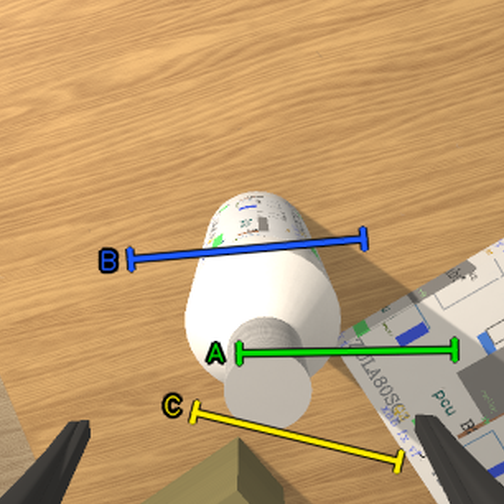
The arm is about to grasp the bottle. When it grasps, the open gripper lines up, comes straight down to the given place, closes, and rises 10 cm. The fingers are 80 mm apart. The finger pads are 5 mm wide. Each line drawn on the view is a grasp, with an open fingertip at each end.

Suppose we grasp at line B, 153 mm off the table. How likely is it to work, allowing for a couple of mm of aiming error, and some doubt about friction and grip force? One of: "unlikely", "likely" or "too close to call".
unlikely
